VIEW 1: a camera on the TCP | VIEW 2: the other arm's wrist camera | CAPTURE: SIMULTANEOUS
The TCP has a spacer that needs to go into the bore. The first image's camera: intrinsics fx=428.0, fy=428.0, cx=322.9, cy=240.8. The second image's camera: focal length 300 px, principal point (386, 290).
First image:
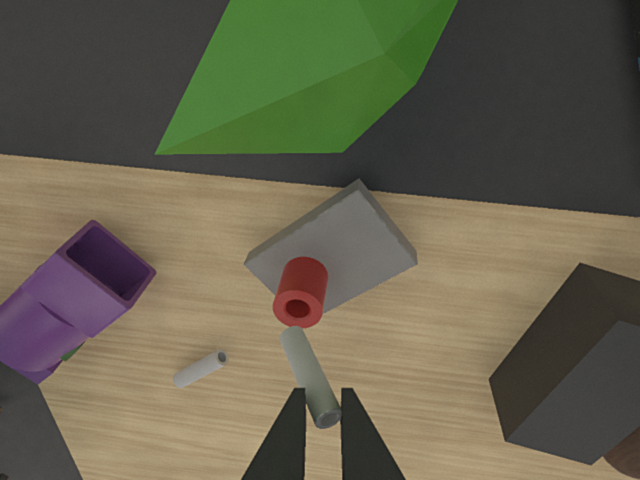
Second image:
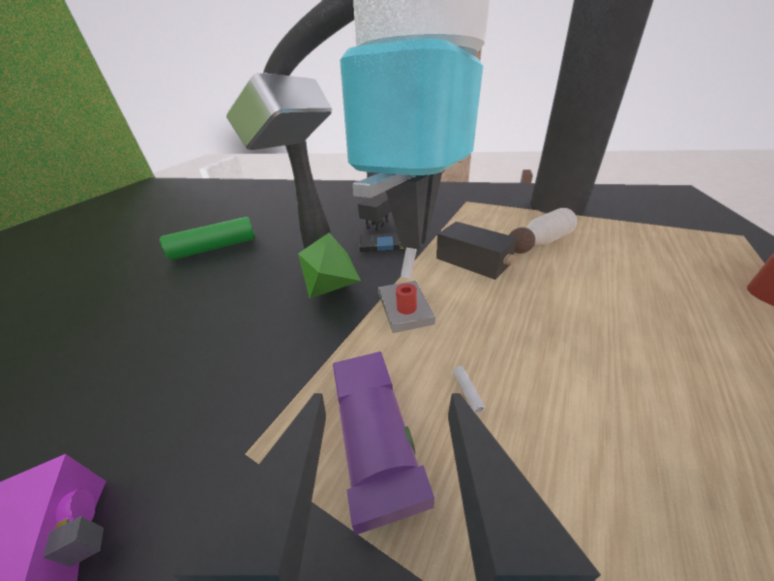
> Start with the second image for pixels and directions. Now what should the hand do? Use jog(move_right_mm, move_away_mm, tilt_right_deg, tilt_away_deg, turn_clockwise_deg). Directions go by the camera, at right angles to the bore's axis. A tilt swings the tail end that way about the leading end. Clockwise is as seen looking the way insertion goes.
jog(0.0, -0.1, -13, -25, 0)
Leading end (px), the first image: (291, 335)
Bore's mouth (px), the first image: (297, 310)
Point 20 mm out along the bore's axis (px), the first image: (284, 362)
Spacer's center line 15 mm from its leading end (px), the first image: (310, 377)
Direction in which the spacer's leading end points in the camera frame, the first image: [-0.37, -0.53, 0.76]
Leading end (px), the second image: (405, 277)
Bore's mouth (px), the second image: (406, 289)
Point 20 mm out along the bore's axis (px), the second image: (405, 265)
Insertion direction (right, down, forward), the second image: [0.06, 0.80, 0.60]
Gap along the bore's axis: 10.5 mm
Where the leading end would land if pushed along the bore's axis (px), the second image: (406, 289)
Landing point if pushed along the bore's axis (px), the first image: (297, 309)

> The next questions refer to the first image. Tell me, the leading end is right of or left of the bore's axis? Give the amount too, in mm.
Right, 0.1 mm
